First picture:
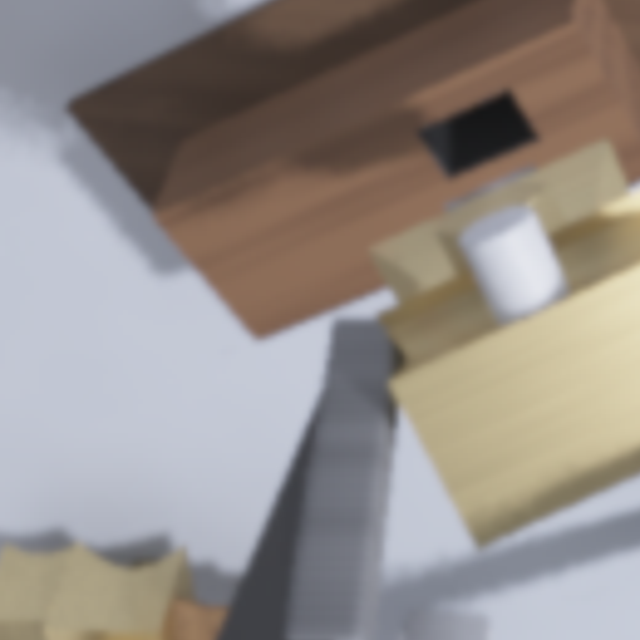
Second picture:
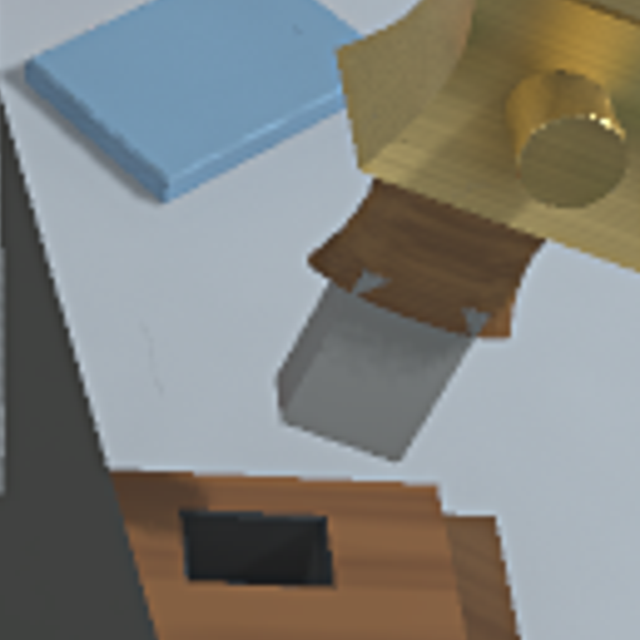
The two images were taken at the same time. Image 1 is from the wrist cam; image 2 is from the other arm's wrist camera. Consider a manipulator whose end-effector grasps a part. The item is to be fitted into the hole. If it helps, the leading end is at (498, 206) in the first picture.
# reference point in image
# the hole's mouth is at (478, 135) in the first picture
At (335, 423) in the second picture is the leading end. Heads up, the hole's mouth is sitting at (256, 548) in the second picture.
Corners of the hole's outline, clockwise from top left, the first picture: (418, 131), (508, 91), (537, 139), (449, 177)
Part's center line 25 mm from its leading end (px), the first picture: (518, 255)
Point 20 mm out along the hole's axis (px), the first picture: (469, 204)
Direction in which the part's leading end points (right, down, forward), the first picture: [-0.16, -0.38, 0.91]
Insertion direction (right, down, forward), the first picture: [0.01, -0.65, 0.76]
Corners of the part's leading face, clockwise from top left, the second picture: (275, 383), (388, 423), (395, 463), (280, 423)
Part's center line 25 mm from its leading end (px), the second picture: (437, 247)
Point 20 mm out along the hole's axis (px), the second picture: (283, 438)
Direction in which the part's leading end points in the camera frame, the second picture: [-0.35, 0.81, 0.47]
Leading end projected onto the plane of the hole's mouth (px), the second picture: (300, 552)
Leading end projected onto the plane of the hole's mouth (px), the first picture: (507, 124)
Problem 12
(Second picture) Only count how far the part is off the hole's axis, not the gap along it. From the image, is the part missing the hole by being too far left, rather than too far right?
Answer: No
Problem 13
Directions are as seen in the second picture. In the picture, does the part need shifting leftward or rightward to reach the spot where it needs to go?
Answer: It needs shifting leftward.
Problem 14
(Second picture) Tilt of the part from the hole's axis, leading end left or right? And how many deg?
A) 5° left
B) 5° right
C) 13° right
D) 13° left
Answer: D
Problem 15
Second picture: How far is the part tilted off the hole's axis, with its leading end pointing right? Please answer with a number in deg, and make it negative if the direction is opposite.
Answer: -13
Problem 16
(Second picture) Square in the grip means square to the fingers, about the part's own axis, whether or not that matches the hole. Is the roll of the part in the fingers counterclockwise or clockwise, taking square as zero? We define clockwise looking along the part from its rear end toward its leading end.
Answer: Counterclockwise
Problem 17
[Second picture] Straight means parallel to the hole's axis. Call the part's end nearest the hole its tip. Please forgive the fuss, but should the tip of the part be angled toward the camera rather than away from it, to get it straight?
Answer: No
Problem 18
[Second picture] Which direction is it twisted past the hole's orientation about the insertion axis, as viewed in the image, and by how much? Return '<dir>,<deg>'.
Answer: clockwise,5
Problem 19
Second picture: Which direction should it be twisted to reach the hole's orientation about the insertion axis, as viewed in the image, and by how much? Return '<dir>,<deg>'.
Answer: counterclockwise,5
